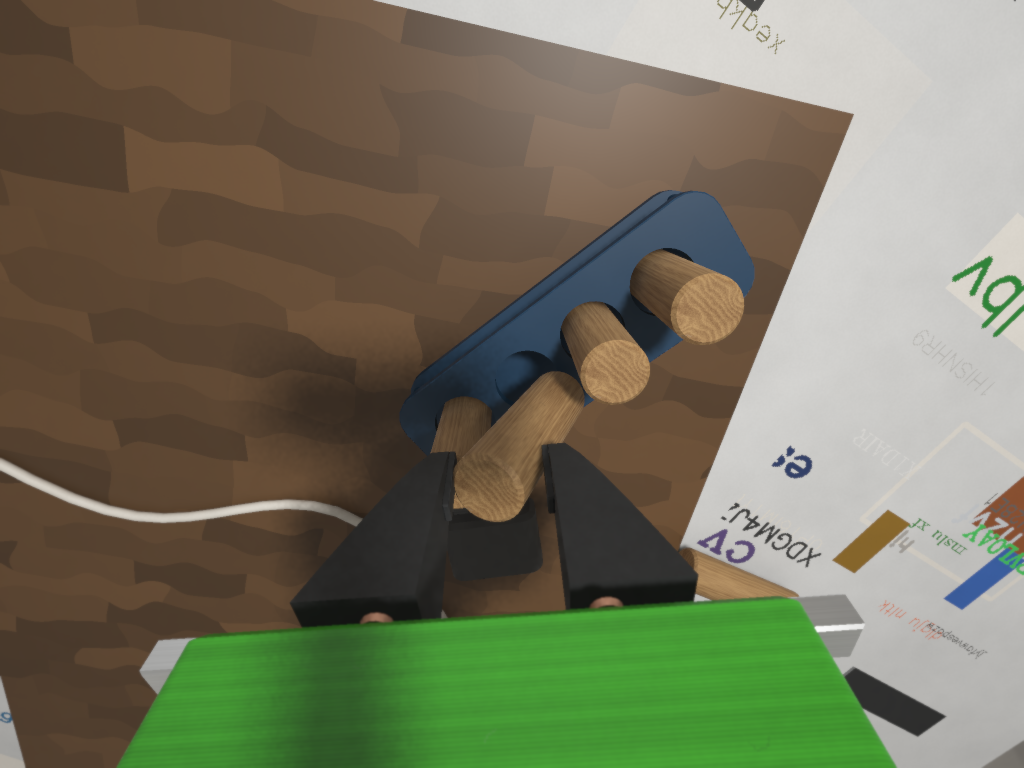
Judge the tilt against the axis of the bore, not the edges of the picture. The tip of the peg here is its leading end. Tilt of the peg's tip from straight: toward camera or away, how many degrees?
Away, 5°
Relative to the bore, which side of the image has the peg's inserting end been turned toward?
Right
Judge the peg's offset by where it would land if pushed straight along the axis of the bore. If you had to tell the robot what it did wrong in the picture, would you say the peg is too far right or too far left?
I'd say it's too far right.
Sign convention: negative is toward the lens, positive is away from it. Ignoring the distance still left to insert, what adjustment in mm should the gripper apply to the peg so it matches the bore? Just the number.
-5.2
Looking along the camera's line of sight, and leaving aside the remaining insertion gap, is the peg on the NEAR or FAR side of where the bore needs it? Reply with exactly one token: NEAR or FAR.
FAR
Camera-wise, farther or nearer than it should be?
Farther
